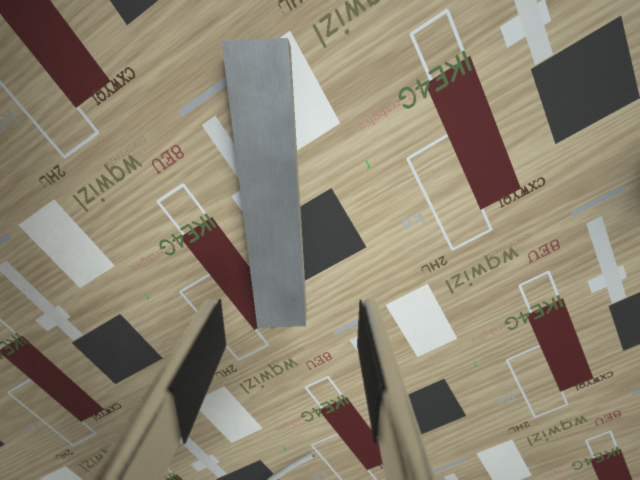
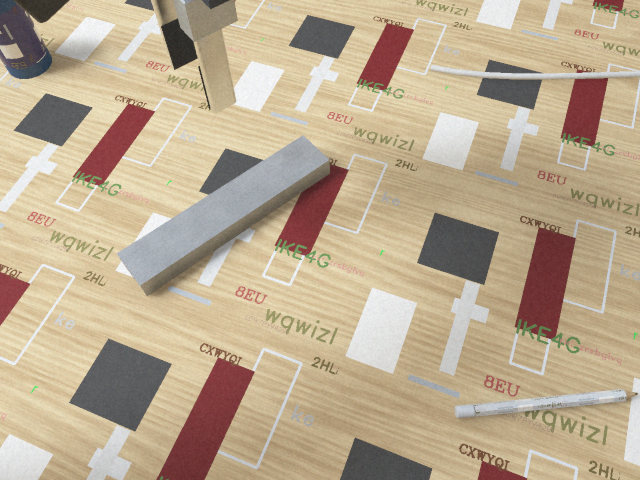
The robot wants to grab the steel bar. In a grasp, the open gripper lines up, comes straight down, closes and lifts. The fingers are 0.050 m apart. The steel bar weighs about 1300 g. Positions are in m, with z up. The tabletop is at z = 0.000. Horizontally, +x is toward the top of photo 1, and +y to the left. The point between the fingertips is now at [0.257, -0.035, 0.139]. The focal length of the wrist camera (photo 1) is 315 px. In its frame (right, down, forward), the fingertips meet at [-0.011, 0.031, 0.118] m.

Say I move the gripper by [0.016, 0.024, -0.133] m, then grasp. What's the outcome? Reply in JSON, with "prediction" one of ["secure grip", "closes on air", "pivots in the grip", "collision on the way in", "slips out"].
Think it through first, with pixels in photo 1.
Open fingertips: [239, 199] and [306, 199]
Their height above the table: 0.006 m
Way in: clear.
The fingers overlap it by 0.015 m from their tips.
Width at the pads: 0.040 m
Once gripped, the pads press on it head-on.
Weight: about 1300 g
Center of mass: [272, 202], 0.001 m horizontally from the middle of where it's gripped
The pads can hold that.
Answer: {"prediction": "secure grip"}
